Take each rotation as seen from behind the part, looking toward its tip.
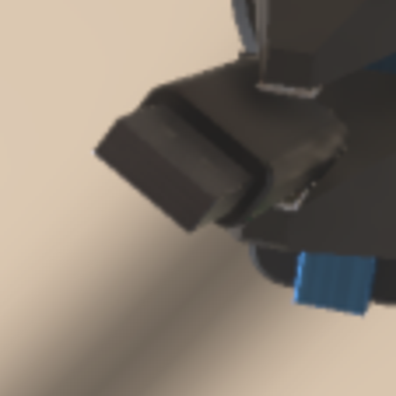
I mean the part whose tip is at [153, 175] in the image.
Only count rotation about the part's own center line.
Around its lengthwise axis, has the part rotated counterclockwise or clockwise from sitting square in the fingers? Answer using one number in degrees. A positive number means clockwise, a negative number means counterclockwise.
-29
